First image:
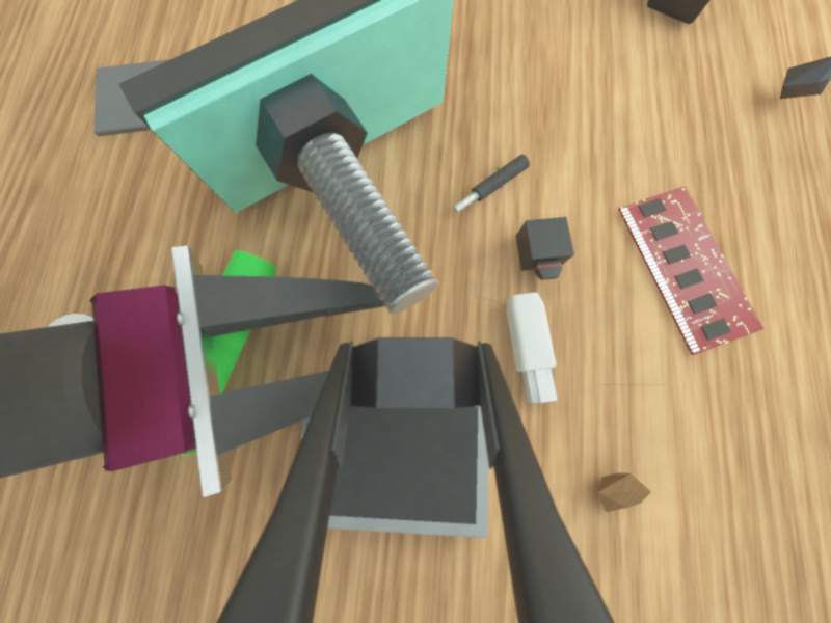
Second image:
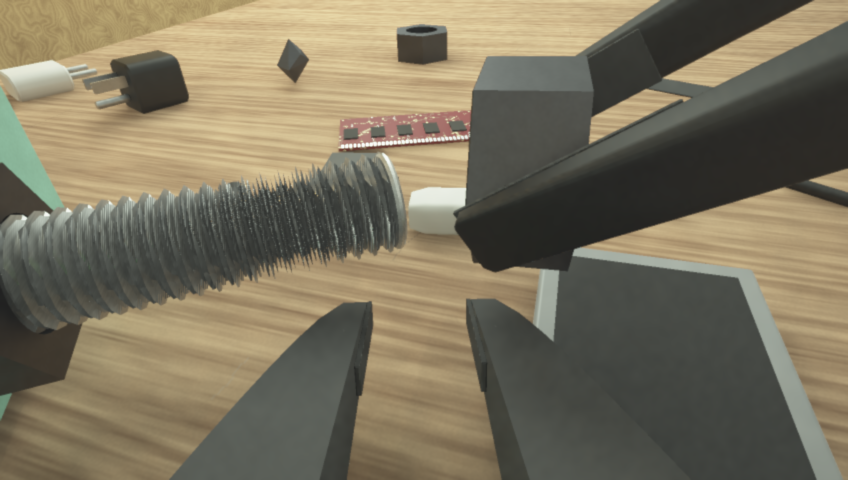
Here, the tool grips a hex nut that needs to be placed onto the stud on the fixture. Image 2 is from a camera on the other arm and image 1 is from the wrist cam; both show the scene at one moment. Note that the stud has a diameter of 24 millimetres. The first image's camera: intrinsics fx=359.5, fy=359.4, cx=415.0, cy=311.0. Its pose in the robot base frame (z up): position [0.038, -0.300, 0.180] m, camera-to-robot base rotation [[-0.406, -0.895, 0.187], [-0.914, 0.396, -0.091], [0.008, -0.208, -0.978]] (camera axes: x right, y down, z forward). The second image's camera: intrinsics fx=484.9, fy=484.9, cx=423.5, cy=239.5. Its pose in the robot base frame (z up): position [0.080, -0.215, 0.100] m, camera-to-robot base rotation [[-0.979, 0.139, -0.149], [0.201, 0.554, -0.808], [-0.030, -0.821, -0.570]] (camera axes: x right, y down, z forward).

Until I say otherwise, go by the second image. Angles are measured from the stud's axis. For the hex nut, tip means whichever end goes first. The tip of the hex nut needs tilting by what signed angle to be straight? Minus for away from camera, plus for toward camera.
+29°

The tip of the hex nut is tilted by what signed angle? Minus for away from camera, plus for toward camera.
-29°

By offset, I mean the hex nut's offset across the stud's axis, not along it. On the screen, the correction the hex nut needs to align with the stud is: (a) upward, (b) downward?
(b) downward

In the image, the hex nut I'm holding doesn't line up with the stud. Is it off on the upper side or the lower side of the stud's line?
upper

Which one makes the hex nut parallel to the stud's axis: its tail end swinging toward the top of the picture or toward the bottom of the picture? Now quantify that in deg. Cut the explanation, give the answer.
up, 14 degrees

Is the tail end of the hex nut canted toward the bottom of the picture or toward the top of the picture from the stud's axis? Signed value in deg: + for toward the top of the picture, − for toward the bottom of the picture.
-14

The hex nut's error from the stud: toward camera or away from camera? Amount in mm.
Toward camera, 15 mm.

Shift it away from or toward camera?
Away

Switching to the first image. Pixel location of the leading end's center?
(415, 346)

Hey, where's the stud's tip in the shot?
(414, 298)

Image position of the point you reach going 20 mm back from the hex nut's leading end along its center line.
(415, 405)

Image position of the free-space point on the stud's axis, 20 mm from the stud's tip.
(442, 341)

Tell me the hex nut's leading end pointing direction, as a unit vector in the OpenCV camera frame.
[0.00, -0.97, 0.23]

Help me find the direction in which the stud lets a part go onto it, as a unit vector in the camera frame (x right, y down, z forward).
[-0.53, -0.83, 0.17]

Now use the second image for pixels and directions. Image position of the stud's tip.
(393, 200)

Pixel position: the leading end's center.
(479, 161)

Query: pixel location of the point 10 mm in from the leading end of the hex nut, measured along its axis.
(526, 163)

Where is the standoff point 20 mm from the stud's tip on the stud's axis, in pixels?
(470, 185)

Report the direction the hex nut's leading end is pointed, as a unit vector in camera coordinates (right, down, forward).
[-0.98, -0.08, 0.21]

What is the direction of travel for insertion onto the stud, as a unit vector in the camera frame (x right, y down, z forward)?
[-0.94, 0.21, -0.26]

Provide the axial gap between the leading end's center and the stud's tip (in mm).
17 mm

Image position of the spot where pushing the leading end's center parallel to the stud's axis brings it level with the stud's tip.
(403, 176)

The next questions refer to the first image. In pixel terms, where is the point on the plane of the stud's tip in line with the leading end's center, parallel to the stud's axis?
(390, 305)

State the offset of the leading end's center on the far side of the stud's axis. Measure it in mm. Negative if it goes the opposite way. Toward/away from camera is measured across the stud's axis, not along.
-12
